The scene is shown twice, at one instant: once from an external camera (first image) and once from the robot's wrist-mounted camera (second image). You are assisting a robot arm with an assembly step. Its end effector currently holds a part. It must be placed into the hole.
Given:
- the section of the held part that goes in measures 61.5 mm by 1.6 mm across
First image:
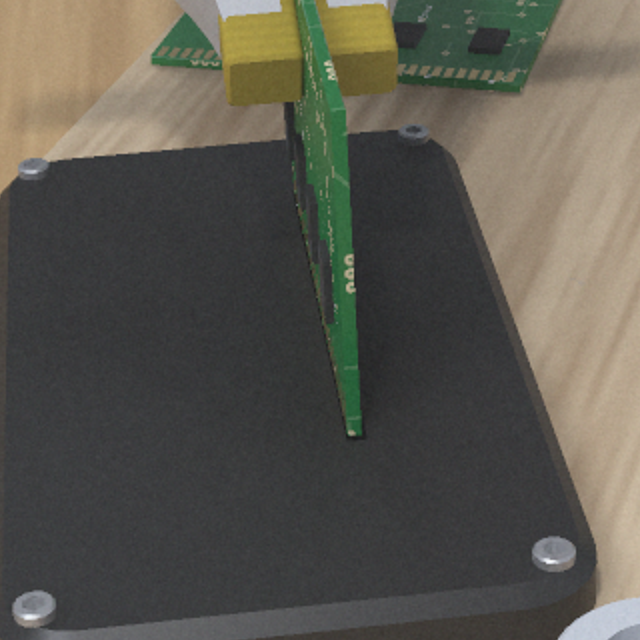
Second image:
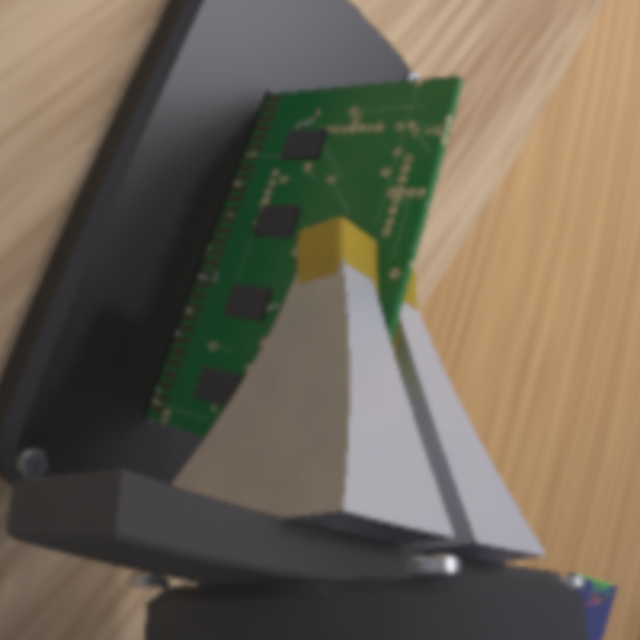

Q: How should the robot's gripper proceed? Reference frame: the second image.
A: It's lined up and straight, so push it straight in.
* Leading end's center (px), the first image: [324, 302]
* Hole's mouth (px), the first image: [326, 304]
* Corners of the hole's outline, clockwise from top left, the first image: [292, 193], [309, 191], [367, 437], [346, 440]
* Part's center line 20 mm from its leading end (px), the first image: [316, 158]
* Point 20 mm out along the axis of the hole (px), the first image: [319, 160]
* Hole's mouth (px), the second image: [210, 247]
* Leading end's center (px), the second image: [211, 248]
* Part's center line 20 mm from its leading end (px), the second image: [299, 256]
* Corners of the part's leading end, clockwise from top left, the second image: [265, 97], [271, 102], [154, 414], [147, 411]
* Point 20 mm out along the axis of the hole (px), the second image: [297, 254]
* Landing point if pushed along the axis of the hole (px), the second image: [211, 248]
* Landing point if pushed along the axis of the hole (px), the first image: [324, 303]
